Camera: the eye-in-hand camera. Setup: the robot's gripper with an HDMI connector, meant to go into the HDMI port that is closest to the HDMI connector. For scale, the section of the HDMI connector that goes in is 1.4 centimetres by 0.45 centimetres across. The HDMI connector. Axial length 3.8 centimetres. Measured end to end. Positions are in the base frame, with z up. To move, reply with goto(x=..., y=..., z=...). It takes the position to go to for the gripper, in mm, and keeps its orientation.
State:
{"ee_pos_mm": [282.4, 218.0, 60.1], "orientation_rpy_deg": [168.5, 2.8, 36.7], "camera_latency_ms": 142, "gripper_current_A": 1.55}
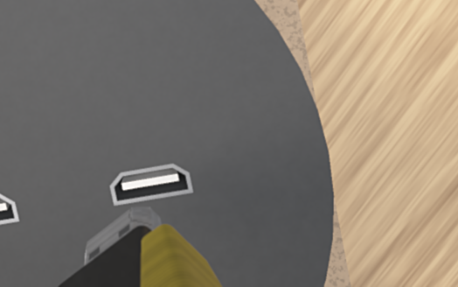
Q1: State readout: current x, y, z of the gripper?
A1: [282.4, 218.0, 60.1]
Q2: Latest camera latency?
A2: 142 ms
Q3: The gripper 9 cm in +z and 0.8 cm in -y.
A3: goto(x=282.4, y=210.0, z=150.1)
